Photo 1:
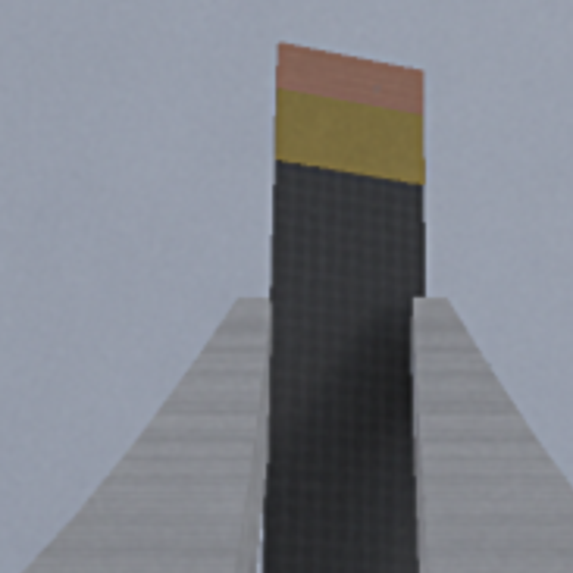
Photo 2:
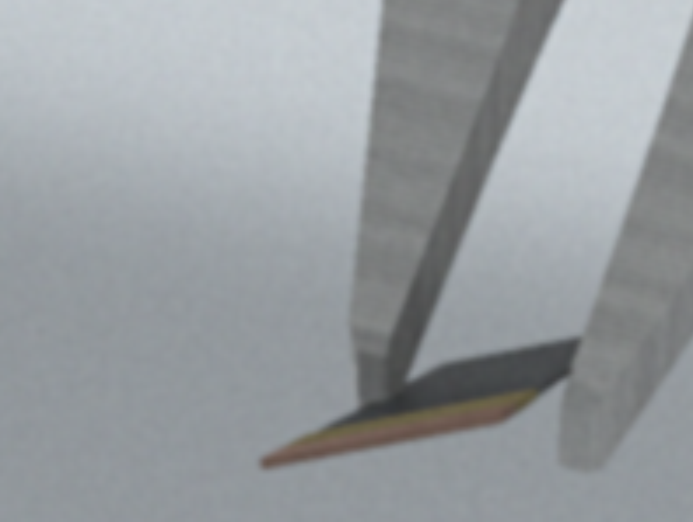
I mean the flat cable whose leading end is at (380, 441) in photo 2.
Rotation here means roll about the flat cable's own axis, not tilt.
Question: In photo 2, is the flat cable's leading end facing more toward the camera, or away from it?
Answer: Toward

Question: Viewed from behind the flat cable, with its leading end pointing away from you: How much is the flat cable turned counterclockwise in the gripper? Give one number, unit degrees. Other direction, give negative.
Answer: -26

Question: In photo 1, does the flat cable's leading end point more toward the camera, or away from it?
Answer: Away
